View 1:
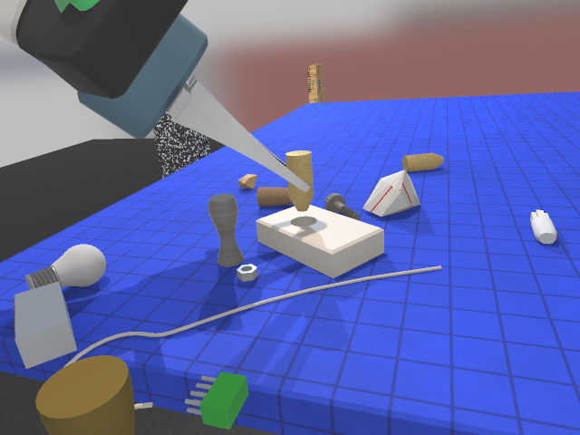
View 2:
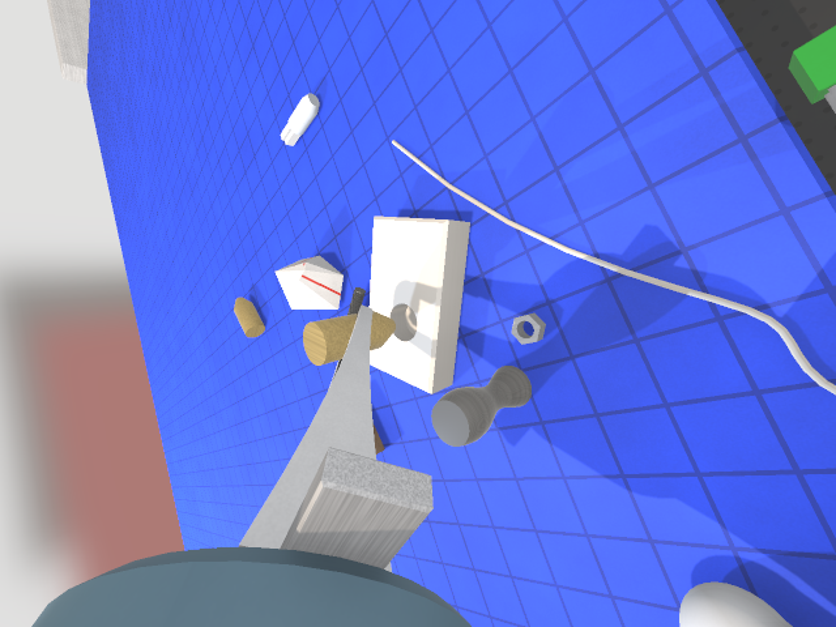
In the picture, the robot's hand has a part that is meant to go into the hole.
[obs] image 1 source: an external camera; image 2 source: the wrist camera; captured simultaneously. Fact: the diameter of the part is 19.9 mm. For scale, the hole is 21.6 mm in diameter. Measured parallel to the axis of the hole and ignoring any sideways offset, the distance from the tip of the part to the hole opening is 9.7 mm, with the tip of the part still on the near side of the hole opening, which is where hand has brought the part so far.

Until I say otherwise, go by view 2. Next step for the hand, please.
Tilt the part's back end 2.0° to the near side, pivoting on its tip. Then slide it straight in.
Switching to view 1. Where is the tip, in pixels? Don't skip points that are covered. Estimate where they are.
(302, 210)
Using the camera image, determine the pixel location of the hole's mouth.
(303, 221)
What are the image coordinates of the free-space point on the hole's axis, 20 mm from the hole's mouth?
(302, 198)
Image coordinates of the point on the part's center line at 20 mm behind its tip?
(300, 186)
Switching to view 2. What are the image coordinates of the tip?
(390, 325)
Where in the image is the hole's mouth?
(403, 322)
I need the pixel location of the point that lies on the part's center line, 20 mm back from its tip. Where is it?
(361, 332)
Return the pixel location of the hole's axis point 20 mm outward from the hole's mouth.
(376, 328)
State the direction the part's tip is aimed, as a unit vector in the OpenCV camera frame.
[0.70, -0.14, 0.70]
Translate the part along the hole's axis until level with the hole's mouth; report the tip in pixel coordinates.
(403, 323)
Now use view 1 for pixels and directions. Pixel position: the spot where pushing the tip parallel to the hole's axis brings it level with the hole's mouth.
(303, 221)
